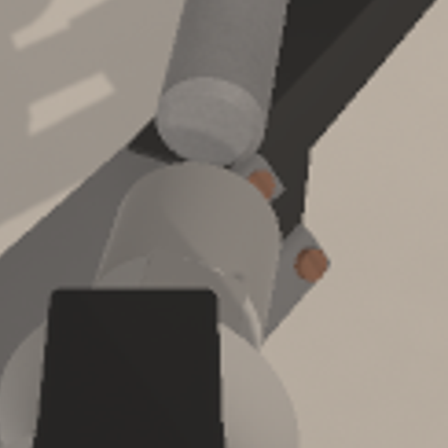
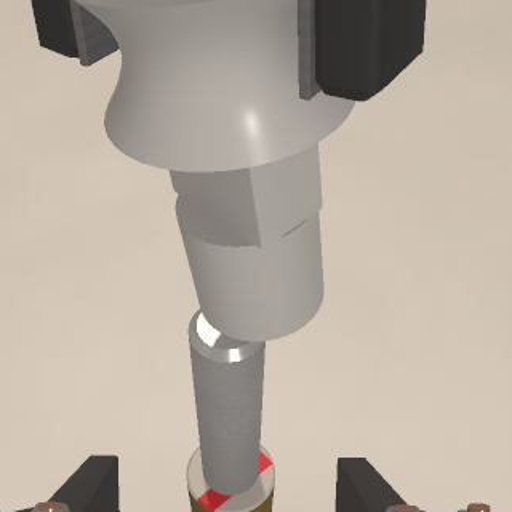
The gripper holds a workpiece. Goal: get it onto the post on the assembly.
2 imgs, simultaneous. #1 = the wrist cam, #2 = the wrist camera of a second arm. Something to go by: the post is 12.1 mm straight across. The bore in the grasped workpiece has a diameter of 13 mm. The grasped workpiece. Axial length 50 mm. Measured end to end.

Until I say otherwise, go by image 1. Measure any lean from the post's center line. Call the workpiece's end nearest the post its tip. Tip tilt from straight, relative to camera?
8° away from the camera.

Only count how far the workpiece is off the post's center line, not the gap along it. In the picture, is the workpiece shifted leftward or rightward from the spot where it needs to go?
It's shifted rightward.

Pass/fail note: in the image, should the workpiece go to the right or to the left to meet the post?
To the left

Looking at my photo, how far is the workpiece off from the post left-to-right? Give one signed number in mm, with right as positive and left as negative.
+1.3 mm

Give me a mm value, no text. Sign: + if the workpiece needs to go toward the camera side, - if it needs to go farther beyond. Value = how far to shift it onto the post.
5.4

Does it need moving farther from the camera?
No.

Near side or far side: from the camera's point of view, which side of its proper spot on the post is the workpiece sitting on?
Far side
